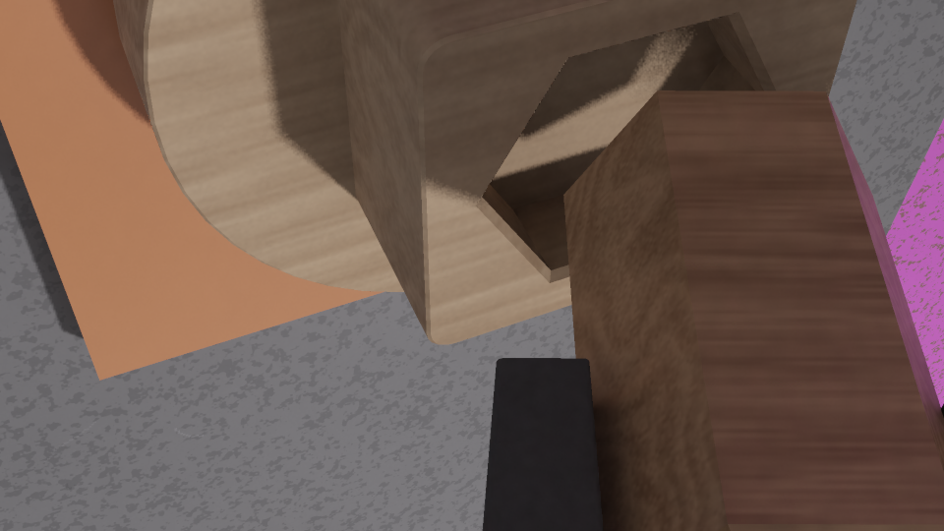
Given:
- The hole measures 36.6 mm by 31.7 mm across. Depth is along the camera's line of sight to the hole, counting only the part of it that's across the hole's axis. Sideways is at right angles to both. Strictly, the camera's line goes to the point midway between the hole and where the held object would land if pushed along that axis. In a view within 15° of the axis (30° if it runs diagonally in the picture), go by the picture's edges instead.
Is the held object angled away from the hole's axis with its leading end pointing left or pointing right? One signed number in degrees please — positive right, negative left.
+19
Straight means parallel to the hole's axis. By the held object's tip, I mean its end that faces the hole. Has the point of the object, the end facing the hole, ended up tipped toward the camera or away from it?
Away from it
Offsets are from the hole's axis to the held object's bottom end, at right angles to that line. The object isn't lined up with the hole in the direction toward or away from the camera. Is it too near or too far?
Too far
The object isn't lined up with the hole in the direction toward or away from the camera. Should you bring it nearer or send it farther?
Nearer
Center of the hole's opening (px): (637, 157)
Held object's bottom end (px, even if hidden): (716, 187)
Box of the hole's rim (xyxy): [494, 26, 773, 270]
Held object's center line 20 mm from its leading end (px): (745, 331)
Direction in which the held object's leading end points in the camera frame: [0.00, -0.74, 0.67]
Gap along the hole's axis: 7.3 mm
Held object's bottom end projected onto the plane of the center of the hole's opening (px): (683, 145)
